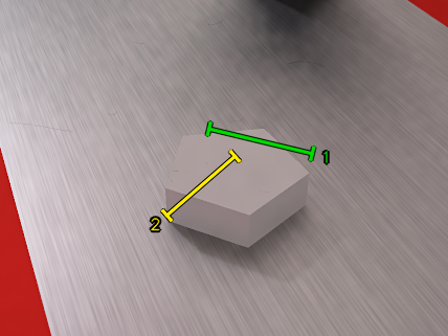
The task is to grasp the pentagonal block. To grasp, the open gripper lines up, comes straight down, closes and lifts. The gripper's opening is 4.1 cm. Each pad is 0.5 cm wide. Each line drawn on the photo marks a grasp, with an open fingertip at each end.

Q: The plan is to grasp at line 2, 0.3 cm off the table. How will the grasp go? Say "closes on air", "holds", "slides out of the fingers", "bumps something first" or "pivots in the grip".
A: bumps something first
